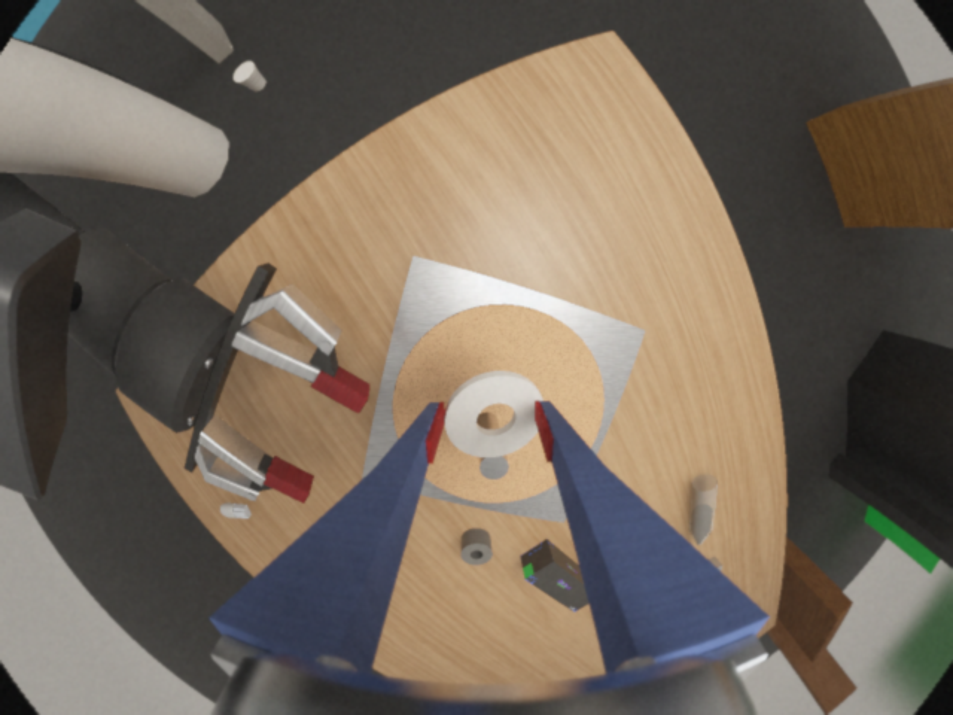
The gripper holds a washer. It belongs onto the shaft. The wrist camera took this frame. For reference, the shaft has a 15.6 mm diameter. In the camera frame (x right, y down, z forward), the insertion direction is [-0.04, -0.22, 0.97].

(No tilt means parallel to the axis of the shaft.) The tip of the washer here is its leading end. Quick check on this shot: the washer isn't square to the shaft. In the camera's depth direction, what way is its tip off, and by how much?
Toward the camera, 15°
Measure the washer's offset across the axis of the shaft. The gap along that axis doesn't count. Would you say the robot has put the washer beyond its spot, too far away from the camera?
No
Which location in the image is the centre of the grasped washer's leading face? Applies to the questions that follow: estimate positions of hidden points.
(494, 414)
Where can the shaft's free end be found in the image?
(494, 467)
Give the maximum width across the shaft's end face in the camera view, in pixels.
29 px
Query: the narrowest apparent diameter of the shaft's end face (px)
25 px
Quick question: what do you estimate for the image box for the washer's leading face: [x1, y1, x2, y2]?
[444, 370, 541, 451]
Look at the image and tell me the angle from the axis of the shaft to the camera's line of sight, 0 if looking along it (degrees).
31 deg
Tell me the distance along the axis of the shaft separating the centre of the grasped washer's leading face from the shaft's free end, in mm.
16.4 mm
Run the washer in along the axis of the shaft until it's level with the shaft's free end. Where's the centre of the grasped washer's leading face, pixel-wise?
(491, 401)
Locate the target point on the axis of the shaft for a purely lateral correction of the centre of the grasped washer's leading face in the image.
(497, 484)
